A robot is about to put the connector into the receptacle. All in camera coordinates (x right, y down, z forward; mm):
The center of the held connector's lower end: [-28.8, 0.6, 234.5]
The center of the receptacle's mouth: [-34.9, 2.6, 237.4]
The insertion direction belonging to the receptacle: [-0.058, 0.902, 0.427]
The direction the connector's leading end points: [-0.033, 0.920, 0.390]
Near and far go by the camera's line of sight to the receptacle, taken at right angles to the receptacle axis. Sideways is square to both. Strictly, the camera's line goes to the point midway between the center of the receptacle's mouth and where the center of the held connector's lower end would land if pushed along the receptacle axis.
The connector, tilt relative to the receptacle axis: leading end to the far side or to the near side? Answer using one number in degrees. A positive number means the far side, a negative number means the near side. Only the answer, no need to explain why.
-3
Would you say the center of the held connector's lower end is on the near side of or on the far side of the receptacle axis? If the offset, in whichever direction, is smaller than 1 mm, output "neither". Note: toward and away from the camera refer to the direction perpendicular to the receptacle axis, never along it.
near side
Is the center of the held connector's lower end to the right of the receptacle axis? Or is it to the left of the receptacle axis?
right
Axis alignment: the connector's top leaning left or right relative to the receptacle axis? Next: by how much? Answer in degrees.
1° left
